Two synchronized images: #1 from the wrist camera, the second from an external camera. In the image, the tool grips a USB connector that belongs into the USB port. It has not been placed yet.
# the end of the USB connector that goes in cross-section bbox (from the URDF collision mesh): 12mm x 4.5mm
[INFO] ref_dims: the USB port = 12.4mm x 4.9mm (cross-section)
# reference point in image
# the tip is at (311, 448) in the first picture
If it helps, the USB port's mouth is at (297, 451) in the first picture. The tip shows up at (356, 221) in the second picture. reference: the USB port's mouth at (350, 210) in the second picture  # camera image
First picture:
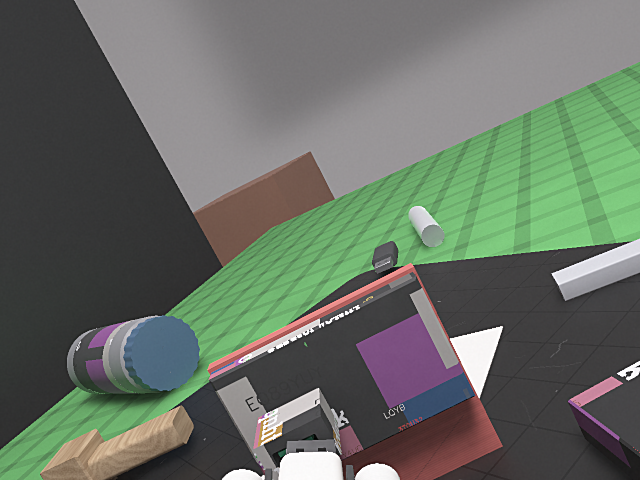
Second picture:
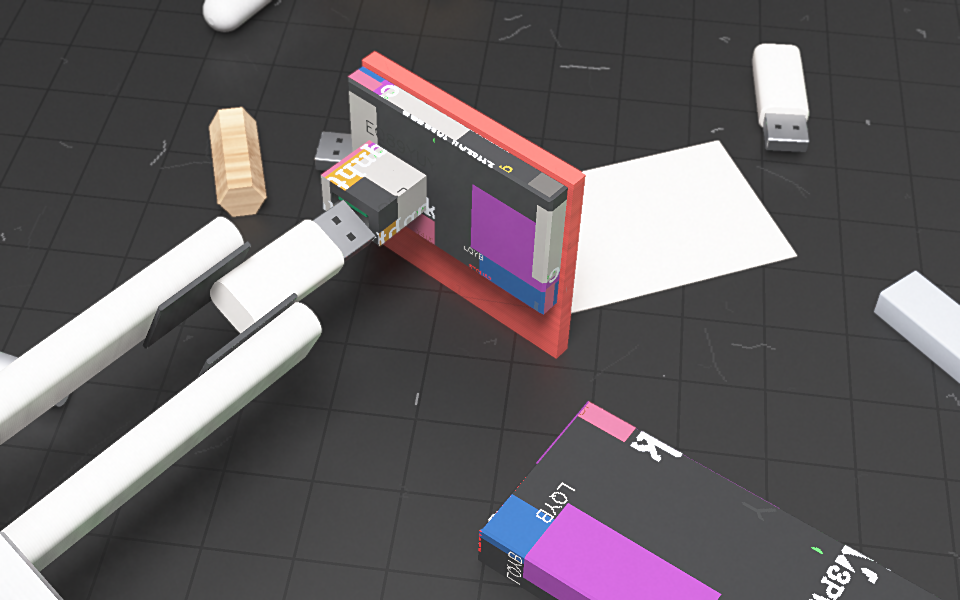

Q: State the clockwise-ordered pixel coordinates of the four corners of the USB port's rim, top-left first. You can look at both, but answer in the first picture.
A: (271, 454), (314, 433), (323, 448), (280, 470)
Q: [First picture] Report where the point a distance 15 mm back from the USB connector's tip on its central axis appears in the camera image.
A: (311, 477)
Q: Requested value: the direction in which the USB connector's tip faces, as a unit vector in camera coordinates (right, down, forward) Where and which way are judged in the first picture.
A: [-0.01, -0.09, 1.00]
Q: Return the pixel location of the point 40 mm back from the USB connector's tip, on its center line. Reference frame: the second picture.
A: (236, 306)
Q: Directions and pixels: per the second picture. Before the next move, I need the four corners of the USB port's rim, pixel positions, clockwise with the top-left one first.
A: (331, 191), (368, 215), (369, 229), (332, 205)
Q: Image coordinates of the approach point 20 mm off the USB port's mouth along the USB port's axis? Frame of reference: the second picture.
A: (291, 254)
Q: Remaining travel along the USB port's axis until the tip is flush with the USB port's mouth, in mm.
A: 1.7 mm
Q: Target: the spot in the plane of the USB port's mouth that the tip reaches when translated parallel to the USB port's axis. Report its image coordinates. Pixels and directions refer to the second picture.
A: (361, 217)
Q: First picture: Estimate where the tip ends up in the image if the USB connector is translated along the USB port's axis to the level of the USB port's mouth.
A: (311, 445)
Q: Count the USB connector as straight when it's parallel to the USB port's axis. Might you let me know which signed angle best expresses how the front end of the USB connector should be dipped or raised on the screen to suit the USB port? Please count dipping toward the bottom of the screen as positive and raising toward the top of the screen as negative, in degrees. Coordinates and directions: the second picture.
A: -1.6°
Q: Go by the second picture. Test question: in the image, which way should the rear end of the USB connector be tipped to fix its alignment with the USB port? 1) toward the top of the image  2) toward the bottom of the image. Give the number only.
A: 2
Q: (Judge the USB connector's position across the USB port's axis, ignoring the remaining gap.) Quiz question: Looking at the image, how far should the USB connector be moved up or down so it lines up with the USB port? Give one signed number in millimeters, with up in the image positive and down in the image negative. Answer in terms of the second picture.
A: +3.1 mm
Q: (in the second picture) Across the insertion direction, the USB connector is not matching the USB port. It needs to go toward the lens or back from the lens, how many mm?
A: Back from the lens, 2.3 mm.
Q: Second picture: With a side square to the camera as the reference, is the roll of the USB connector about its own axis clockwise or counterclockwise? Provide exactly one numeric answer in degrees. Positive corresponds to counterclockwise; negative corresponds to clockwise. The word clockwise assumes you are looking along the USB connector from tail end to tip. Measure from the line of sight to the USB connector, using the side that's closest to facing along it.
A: 11.3
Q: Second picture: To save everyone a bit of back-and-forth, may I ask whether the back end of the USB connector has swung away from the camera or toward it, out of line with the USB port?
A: Toward
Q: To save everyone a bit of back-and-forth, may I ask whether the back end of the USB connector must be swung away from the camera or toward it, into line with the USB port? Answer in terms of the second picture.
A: Away
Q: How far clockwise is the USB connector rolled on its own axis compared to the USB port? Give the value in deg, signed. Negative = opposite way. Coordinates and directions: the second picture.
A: 25.5
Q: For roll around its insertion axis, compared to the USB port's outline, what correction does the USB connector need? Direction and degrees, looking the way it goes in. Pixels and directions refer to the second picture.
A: Counterclockwise 25.5°
